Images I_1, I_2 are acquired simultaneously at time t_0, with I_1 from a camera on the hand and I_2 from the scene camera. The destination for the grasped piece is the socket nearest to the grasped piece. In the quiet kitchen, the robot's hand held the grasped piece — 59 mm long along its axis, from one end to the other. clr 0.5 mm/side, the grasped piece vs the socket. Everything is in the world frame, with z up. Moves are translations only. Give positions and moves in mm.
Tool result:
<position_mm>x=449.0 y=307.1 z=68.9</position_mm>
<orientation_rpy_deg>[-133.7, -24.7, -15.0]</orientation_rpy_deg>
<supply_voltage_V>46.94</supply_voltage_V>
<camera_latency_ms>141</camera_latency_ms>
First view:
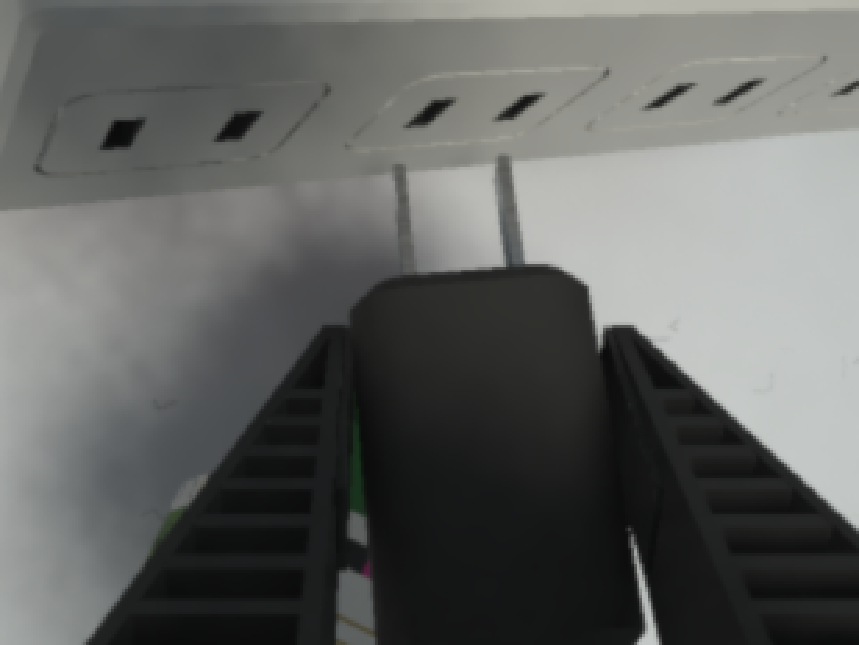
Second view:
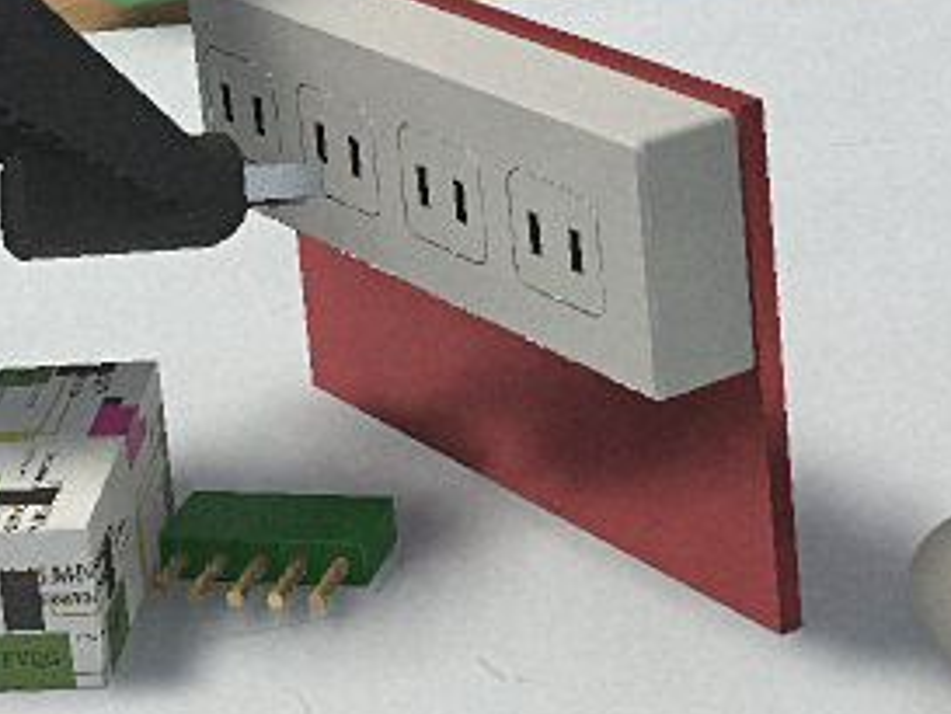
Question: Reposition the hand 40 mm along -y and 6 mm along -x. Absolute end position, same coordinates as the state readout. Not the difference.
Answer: x=443.0 y=267.1 z=68.9

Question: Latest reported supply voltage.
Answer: 46.94 V
